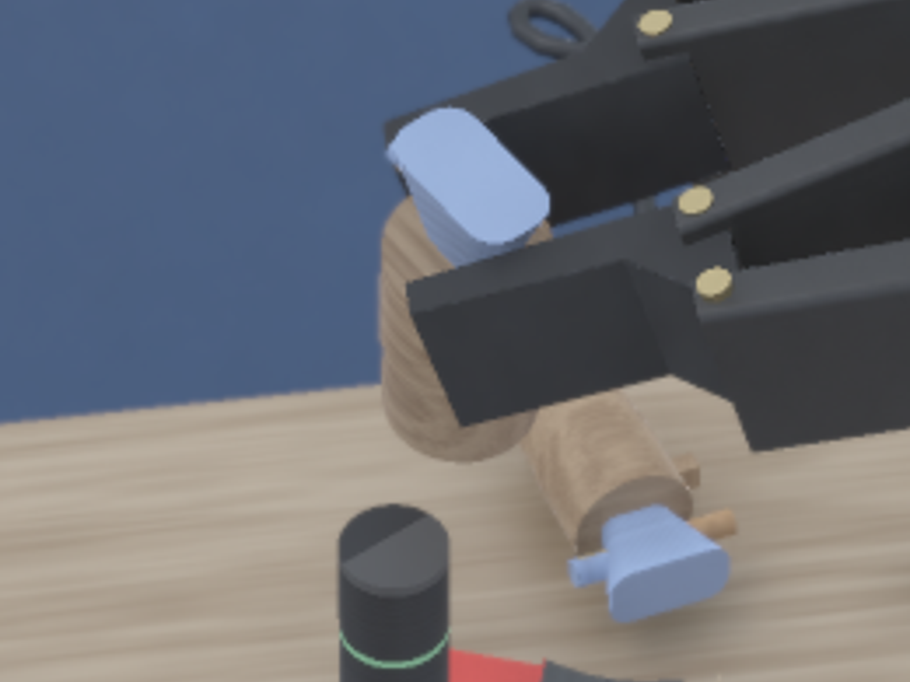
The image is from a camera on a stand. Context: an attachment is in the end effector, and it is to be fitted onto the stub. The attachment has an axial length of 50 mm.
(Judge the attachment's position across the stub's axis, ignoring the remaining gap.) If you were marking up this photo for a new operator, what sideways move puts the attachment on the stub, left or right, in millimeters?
Left, 9.1 mm
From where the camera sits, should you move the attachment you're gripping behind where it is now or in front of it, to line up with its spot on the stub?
In front
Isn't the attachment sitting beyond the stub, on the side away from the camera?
Yes
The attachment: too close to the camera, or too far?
Too far
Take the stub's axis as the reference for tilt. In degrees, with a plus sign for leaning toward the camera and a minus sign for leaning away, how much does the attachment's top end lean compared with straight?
+10°
